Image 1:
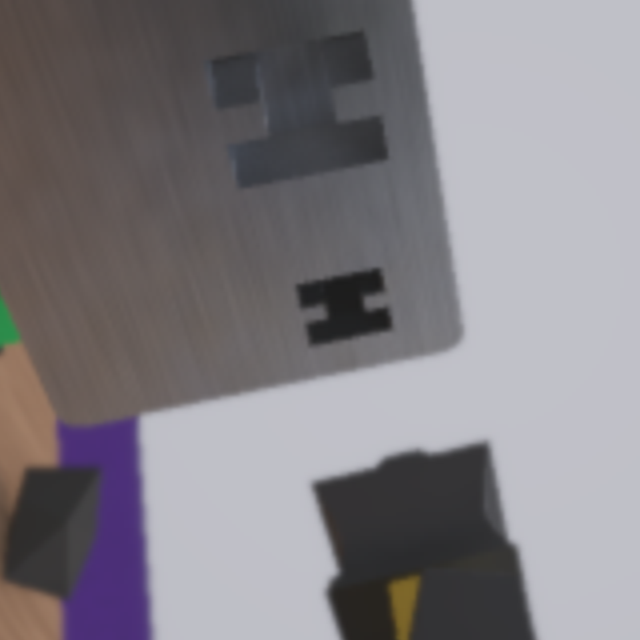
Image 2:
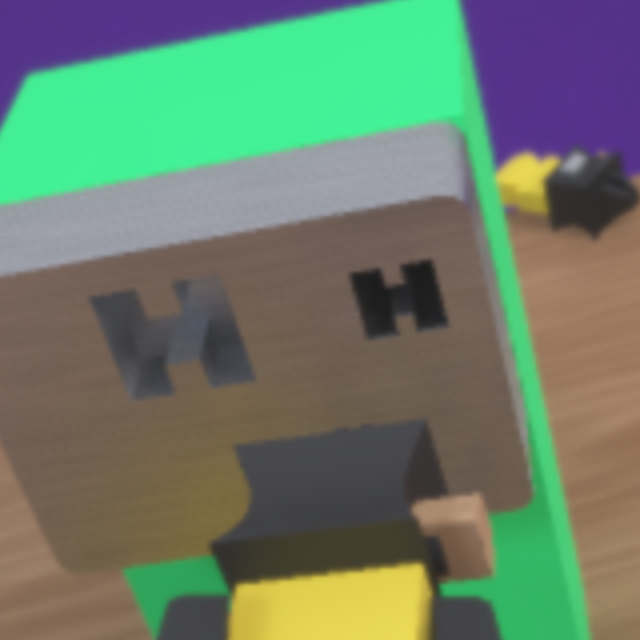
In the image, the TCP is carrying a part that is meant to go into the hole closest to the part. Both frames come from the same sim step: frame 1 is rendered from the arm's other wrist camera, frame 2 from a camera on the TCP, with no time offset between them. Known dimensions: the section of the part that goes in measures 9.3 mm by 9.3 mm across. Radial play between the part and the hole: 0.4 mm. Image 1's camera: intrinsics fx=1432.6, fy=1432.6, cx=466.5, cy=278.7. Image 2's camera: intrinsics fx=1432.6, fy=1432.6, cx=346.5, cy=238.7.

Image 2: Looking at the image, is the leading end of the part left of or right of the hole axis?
left

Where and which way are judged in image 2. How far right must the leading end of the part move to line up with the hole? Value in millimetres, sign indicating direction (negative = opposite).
4.1

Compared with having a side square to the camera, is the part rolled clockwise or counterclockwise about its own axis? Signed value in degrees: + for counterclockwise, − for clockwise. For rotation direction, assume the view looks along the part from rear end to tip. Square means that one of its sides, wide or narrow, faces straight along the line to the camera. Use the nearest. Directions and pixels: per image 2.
21

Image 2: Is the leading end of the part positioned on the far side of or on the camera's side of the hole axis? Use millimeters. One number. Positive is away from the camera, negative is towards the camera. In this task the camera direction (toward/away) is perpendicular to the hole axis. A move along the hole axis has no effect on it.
-2.6

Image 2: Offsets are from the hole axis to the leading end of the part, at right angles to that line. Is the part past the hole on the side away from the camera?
No

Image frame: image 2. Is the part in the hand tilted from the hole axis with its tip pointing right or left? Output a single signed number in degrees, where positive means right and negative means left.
3
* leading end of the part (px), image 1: [404, 464]
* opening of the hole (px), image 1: [344, 308]
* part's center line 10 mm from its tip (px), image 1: [418, 535]
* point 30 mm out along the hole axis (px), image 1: [377, 496]
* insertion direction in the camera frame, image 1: [-0.18, -0.65, 0.73]
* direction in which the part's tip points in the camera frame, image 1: [-0.18, -0.61, 0.77]
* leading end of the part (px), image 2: [359, 438]
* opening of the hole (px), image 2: [399, 300]
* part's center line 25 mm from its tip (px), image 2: [333, 618]
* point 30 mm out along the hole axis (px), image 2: [396, 462]
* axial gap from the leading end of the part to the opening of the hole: 29.3 mm
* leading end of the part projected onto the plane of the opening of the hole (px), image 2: [366, 282]
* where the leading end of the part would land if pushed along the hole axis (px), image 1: [368, 282]
